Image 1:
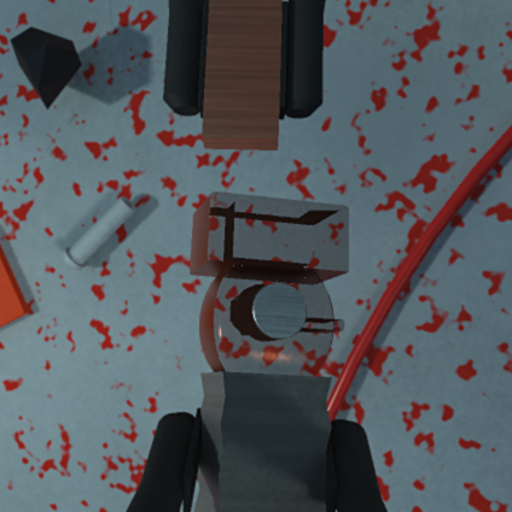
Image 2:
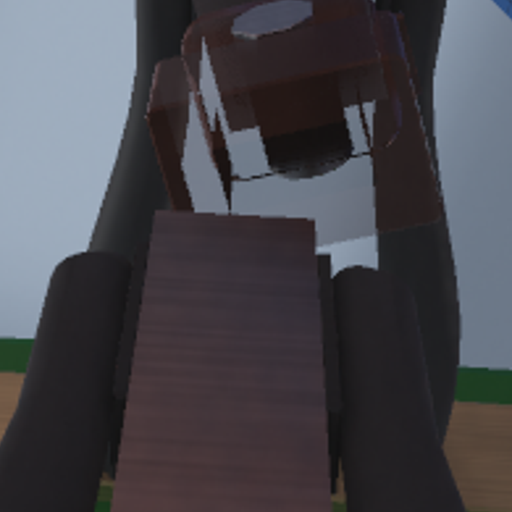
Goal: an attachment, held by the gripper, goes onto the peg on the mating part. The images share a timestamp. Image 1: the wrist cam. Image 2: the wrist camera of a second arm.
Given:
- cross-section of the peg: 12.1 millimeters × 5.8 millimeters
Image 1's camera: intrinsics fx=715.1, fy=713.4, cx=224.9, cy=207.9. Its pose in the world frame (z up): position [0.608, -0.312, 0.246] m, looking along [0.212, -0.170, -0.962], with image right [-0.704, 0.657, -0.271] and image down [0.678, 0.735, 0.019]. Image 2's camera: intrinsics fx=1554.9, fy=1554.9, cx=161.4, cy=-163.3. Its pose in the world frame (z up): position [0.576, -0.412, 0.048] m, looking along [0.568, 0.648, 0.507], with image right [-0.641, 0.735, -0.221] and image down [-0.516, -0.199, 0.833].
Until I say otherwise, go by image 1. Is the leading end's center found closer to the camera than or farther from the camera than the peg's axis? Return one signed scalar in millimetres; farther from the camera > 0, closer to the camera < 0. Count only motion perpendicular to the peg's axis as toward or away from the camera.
1.9
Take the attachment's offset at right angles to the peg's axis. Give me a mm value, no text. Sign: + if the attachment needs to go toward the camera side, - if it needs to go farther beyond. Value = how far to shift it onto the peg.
1.9
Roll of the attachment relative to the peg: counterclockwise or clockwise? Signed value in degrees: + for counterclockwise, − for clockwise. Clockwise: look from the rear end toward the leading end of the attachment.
-17
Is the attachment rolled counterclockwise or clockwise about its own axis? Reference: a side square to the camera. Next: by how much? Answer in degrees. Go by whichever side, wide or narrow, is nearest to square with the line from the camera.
Clockwise, 17°
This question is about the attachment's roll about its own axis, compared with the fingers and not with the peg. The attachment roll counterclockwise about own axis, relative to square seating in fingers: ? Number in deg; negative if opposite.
-17
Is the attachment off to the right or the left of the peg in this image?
The right
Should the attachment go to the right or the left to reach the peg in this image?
The left
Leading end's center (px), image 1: (267, 209)
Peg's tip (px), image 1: (240, 143)
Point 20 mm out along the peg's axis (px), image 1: (235, 265)
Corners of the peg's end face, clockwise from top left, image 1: (201, 136), (278, 138), (277, 150), (204, 148)
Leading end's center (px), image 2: (294, 166)
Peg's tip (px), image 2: (233, 248)
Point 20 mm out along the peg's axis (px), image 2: (238, 135)
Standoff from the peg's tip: 10.4 mm
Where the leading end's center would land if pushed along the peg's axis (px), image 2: (296, 228)
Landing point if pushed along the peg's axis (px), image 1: (269, 148)
